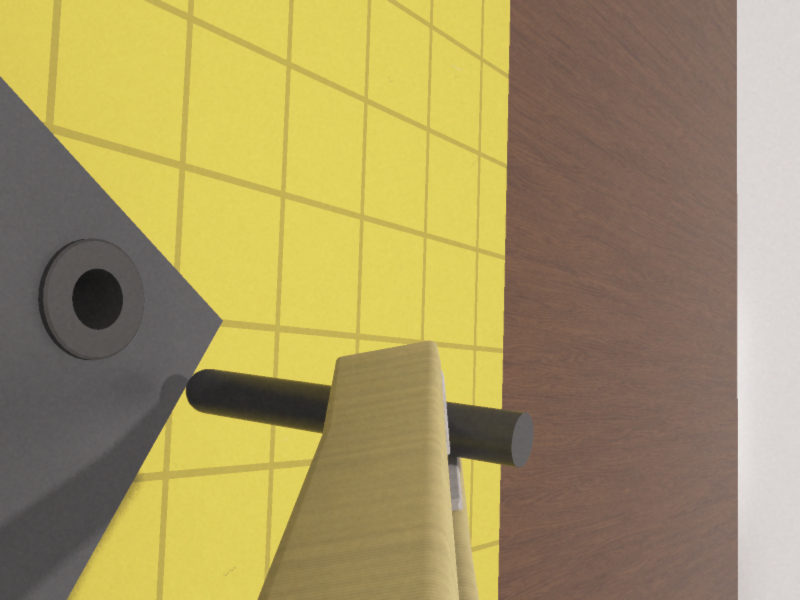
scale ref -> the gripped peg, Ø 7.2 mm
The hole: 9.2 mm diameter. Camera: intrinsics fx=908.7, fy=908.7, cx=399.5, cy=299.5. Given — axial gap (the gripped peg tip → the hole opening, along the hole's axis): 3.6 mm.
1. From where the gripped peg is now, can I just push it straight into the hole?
No. Tilt the gripped peg's back end 5.0° up in the image and 3.2° towards the camera, pivoting on its leading end. Move the gripped peg 13.8 mm up in the image and 15.9 mm towards the camera. Then slide it straight in.
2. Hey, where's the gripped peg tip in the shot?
(192, 388)
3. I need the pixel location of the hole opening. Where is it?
(98, 299)
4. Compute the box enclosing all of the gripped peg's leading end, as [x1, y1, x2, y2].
[185, 378, 199, 398]
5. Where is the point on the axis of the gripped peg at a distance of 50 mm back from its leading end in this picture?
(470, 431)
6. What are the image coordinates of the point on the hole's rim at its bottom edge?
(97, 329)
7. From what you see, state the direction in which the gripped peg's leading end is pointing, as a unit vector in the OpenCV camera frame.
[-0.86, -0.07, 0.51]
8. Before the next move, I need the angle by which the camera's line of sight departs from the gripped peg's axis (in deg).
47.4°
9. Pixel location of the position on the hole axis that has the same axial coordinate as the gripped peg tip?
(113, 298)
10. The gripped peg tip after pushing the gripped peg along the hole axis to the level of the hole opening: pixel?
(176, 387)
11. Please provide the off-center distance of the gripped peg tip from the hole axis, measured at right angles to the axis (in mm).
21.1 mm
